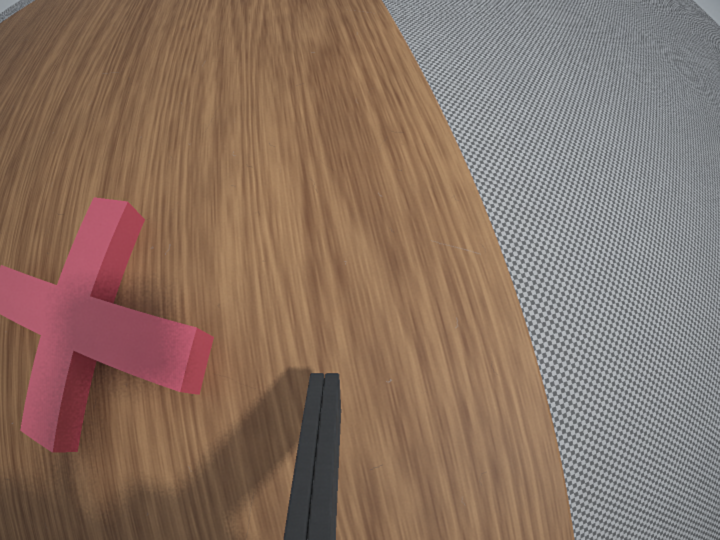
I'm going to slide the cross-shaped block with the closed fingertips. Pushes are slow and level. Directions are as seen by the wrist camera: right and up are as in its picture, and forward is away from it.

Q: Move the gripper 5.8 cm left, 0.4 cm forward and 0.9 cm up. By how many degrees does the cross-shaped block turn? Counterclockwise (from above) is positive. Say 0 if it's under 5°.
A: 0
